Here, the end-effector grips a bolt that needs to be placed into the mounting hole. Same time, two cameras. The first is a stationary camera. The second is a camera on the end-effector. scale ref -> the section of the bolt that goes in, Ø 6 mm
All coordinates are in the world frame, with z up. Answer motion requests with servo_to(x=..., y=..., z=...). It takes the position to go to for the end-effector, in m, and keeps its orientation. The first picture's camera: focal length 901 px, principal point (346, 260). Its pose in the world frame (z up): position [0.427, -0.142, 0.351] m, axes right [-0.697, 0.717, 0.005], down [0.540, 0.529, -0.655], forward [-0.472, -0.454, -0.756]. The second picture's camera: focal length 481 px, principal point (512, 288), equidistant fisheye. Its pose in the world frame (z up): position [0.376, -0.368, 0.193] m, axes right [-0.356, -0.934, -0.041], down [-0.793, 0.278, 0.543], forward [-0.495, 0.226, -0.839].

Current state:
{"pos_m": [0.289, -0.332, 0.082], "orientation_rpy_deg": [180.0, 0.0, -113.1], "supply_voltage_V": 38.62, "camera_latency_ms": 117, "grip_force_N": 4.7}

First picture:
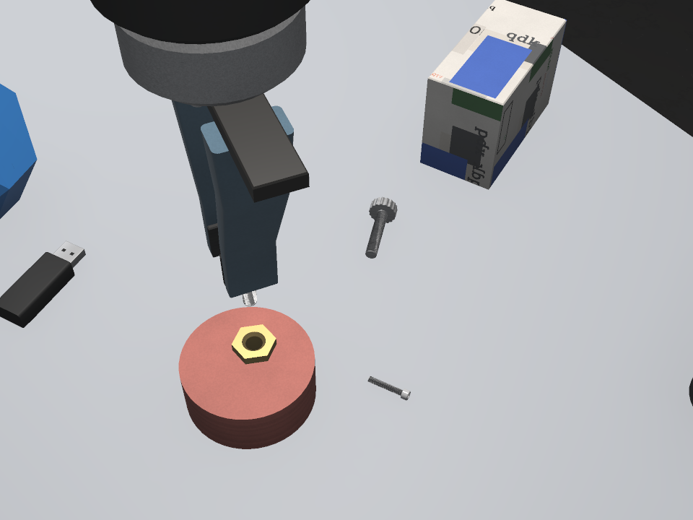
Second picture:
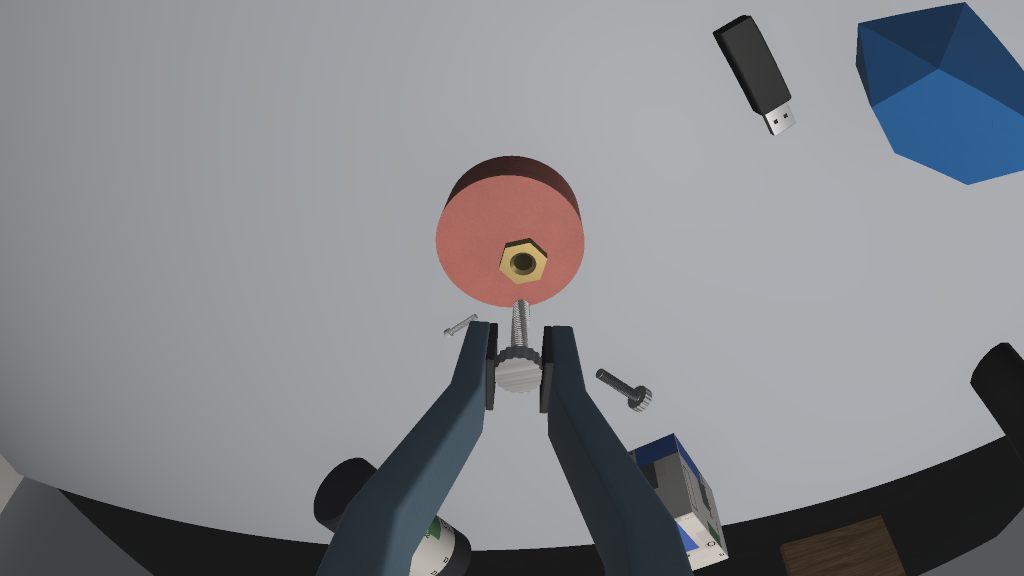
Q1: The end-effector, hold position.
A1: servo_to(x=0.289, y=-0.332, z=0.082)

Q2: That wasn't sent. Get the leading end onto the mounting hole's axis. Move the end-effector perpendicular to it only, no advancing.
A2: servo_to(x=0.290, y=-0.332, z=0.082)

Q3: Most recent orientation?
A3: [180.0, 0.0, -113.1]
